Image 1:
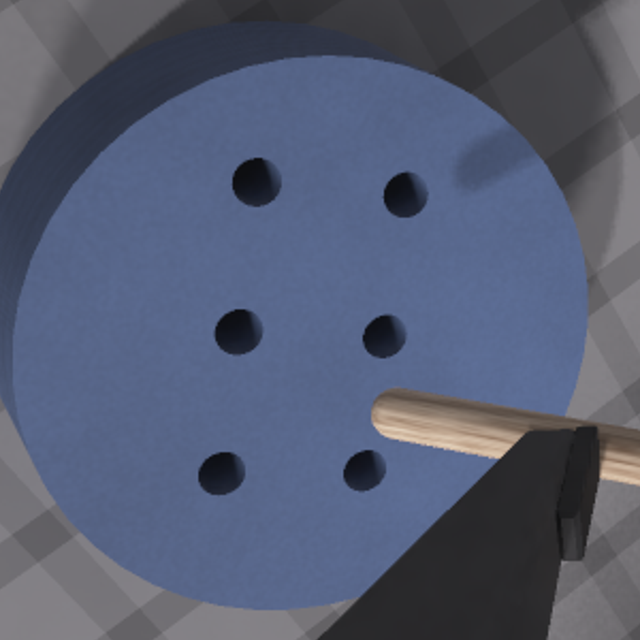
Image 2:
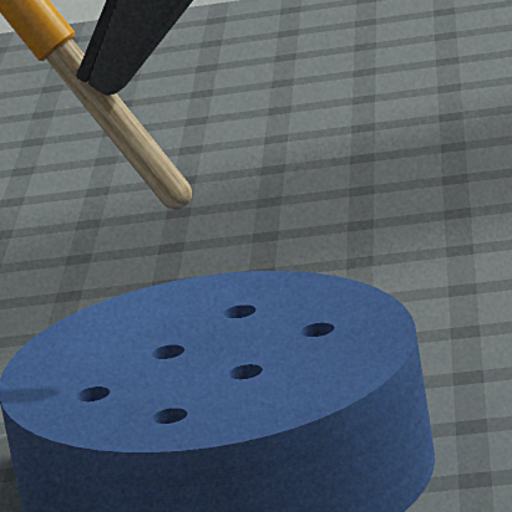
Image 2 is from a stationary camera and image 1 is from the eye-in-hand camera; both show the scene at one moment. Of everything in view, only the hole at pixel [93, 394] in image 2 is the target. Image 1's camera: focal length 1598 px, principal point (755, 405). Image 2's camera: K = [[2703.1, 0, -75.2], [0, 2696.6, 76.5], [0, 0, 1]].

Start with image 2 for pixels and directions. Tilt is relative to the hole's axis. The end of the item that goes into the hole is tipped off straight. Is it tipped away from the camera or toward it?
toward

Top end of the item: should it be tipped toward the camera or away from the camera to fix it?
toward

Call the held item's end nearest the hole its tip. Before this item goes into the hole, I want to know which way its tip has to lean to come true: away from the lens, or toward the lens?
Away from the lens

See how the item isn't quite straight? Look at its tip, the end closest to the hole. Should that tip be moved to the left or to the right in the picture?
Left

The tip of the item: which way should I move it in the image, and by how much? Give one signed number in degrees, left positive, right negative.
28°

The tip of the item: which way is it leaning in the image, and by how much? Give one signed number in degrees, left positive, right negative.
-28°

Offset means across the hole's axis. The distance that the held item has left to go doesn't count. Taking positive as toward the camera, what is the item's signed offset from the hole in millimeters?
-1.5 mm

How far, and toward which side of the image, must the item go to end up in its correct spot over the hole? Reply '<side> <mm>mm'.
left 20.4mm

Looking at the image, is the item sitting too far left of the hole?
No

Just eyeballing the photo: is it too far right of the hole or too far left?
It's too far right.
